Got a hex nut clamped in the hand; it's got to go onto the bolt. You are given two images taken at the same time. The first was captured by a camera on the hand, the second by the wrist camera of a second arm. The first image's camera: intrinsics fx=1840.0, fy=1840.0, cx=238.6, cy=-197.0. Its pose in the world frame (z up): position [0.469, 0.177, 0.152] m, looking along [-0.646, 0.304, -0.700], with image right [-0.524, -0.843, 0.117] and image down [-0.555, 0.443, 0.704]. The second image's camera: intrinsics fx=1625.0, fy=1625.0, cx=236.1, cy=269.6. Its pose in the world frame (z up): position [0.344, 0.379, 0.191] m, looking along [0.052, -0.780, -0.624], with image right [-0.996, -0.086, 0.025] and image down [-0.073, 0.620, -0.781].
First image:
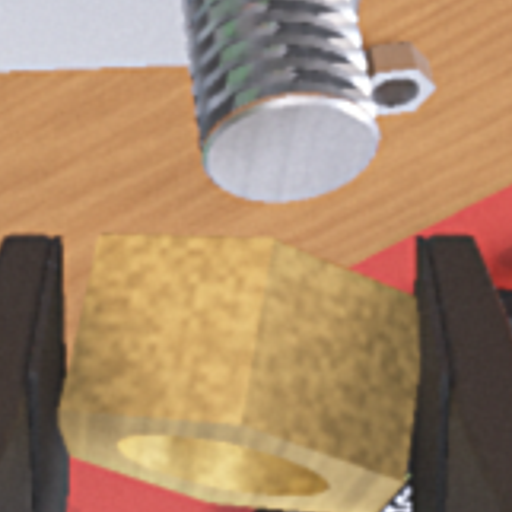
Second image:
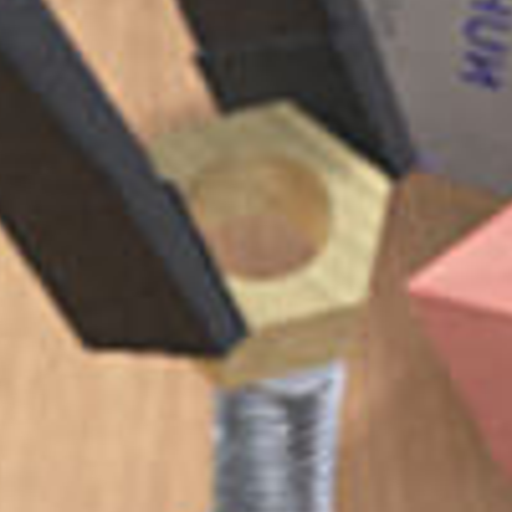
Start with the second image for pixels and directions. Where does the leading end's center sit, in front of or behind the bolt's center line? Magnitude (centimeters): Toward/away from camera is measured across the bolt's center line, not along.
in front, 0.3 cm

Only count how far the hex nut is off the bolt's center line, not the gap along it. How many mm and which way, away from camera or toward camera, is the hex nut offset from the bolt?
3 mm toward the camera.

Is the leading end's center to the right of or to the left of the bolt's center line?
left

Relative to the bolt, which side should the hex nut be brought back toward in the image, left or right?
Right

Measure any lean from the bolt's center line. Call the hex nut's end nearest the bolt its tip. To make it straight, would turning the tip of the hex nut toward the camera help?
Yes
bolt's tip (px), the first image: (291, 154)
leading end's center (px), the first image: (254, 292)
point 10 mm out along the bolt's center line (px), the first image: (308, 256)
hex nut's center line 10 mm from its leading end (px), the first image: (231, 419)
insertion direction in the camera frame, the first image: [-0.12, -0.70, 0.70]
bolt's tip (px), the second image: (279, 347)
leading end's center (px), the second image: (251, 277)
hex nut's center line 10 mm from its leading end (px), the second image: (255, 231)
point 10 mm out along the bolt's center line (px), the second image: (283, 282)
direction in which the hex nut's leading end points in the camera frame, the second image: [-0.03, 0.50, 0.87]
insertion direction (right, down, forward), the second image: [-0.02, 0.78, 0.62]
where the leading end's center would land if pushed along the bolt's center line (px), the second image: (248, 365)
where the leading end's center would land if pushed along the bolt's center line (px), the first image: (235, 153)

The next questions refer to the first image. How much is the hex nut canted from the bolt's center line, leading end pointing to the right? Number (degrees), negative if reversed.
18

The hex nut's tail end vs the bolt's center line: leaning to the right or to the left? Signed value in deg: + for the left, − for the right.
18

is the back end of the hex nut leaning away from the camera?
yes
